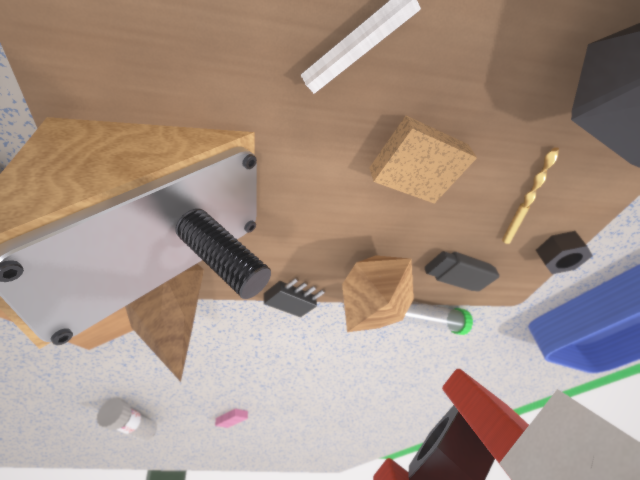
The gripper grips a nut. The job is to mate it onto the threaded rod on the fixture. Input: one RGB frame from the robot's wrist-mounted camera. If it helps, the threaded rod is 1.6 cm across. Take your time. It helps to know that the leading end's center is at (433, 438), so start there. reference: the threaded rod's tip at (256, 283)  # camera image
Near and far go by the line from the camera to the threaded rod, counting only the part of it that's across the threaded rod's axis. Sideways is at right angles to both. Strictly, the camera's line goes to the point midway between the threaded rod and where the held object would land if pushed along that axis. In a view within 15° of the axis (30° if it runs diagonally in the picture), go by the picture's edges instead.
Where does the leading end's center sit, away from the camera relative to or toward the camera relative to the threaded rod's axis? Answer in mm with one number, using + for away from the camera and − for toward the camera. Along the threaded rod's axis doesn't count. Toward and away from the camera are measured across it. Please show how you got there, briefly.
Leading end at (433, 438), threaded rod at (256, 283)
Gap along the axis ≈ 78.5 mm
Pushed straight on, it lands at (265, 284)
Its miss has a component of 6.7 px away from the camera
Scale that way ≈ 1.09 px/mm
Offset = 6.7 / 1.09 = 6.1 mm
Final answer: 6.1
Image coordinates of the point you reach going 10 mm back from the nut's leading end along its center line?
(461, 463)
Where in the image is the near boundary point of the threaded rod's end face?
(250, 278)
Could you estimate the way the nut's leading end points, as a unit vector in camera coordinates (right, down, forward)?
[-0.73, -0.56, 0.39]
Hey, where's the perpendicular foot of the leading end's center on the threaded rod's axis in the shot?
(431, 445)
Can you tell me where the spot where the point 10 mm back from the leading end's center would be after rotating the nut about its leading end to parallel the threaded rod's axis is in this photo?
(461, 463)
